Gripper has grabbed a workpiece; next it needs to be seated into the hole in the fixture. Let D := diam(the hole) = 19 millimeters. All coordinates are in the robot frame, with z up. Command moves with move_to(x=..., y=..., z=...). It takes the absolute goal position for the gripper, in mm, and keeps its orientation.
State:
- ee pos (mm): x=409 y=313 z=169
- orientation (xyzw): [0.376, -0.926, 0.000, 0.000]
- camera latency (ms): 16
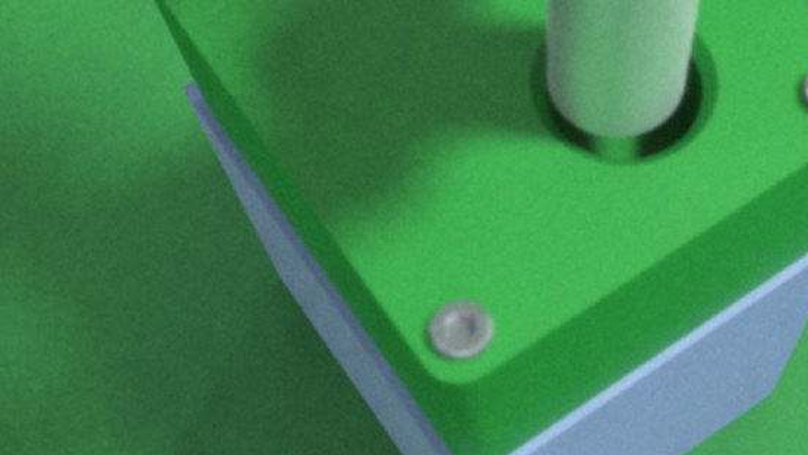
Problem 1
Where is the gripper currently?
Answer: x=409 y=313 z=169
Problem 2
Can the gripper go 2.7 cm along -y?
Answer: move_to(x=409, y=286, z=169)
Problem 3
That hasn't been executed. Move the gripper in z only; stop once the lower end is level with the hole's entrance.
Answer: move_to(x=409, y=313, z=169)
